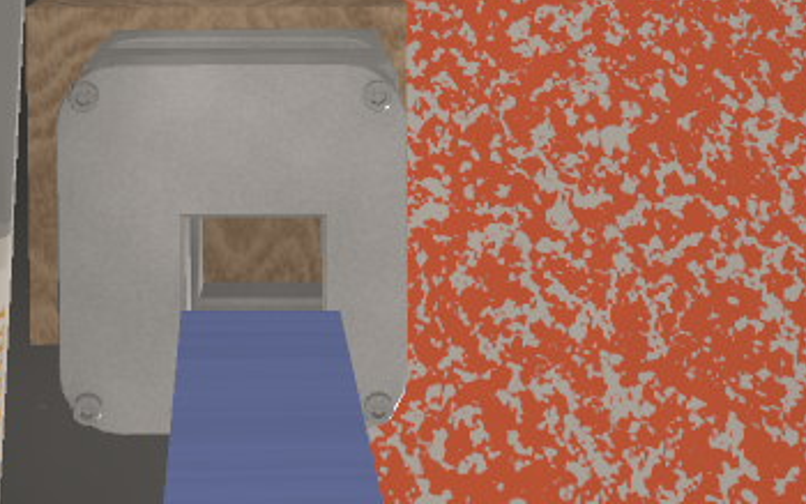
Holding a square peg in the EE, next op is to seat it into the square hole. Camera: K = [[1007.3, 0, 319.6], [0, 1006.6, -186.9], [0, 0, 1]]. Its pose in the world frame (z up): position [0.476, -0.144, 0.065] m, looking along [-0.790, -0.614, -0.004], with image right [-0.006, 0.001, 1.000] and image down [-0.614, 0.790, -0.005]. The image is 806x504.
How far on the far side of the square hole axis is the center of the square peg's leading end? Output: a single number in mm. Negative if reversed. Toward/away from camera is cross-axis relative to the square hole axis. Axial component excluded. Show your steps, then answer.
Tip at x=257, y=384, square hole at x=253, y=287
Gap along the axis ≈ 37.2 mm
Pushed straight in, it lands at x=270, y=264
Its miss has a component of 24.9 px towards the camera
Scale that way ≈ 5.35 px/mm
Offset = 24.9 / 5.35 = 4.7 mm
=> -4.7
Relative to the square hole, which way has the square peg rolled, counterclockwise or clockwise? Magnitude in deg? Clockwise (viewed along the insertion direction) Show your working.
Across its tip, its midline runs from x=186, y=385 to x=327, y=384
Matched to the square hole, that would run from x=185, y=389 to x=327, y=380
So it's rolled about 3° clockwise
=> 3 degrees clockwise
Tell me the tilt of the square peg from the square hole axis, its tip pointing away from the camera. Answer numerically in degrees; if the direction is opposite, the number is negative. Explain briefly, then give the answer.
Tip at x=257, y=384
20 mm back along its center line: x=261, y=474
If it were straight, that would be at x=246, y=478
The difference has a component of 5.6 px towards the camera
At about 7.68 px/mm, that's 5.6 / 7.68 = 0.7 mm
Its back end leans asin(0.7 / 20) = 2° that way, so its tip points away from the camera
=> +2
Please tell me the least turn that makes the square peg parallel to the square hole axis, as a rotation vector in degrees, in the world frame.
[-4, 4, 1]
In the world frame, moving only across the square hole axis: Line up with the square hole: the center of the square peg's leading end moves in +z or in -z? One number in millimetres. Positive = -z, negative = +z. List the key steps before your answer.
Move right ≈ -2.6 mm, along [-0.08, 0.10, 0.99]
Move away from the camera ≈ 4.7 mm, along [-0.63, 0.76, -0.13]
z: -2.6 × 0.99 + 4.7 × -0.13 = -3.2 mm
=> +3.2
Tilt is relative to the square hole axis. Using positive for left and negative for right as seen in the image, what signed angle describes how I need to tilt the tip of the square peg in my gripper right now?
-5°
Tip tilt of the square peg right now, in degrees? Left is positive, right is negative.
+5°
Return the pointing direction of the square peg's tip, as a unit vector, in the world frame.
[-0.78, -0.62, -0.10]
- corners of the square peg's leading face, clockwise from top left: x=189, y=314, x=330, y=314, x=324, y=454, x=182, y=456
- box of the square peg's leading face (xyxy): [182, 314, 330, 456]
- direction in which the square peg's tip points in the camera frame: [-0.09, -0.01, 1.00]
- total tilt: 6 degrees
